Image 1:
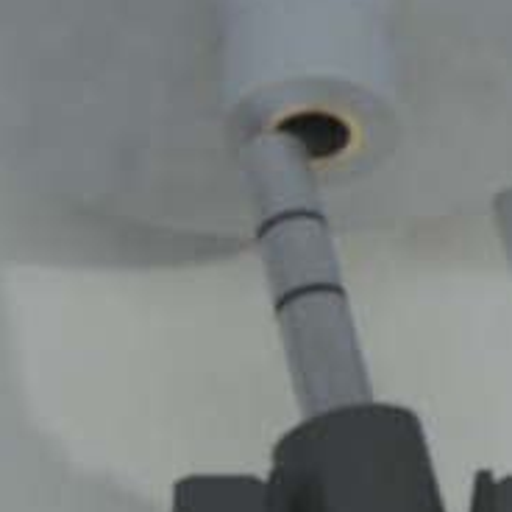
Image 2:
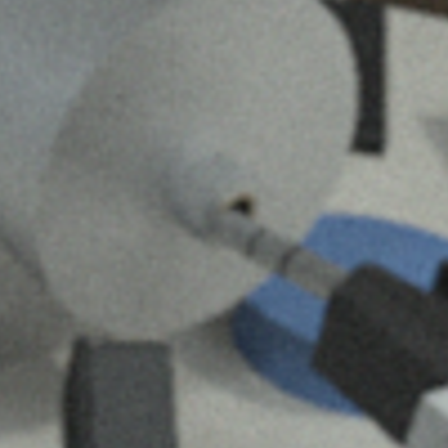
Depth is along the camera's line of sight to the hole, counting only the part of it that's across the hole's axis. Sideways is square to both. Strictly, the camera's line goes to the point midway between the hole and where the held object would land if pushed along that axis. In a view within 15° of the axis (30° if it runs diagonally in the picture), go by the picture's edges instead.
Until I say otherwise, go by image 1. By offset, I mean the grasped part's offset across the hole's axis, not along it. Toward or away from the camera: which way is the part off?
Away from the camera
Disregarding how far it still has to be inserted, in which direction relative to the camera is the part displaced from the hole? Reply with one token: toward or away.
away
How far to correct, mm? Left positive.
-4 mm
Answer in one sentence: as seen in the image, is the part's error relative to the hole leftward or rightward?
Its error is leftward.
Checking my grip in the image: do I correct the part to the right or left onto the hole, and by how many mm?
Right, 4 mm
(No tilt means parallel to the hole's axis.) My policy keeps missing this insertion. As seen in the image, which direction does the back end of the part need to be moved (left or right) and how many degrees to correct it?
Left, 11 degrees
